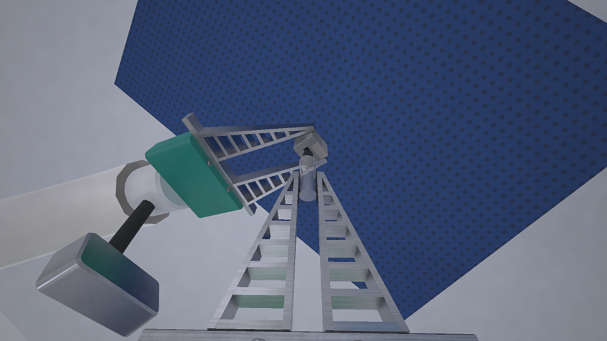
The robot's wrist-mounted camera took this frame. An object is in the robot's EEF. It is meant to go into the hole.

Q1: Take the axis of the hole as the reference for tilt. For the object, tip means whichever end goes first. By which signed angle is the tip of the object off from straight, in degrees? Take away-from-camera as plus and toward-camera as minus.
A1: -4°
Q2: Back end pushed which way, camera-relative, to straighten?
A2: Toward the camera.
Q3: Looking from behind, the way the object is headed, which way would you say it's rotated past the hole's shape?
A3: Counterclockwise.
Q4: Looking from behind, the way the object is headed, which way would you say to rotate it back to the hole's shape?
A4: Clockwise.
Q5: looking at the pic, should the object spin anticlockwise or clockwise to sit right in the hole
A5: clockwise
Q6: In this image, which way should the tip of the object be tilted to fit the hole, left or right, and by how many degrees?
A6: Right, 3 degrees
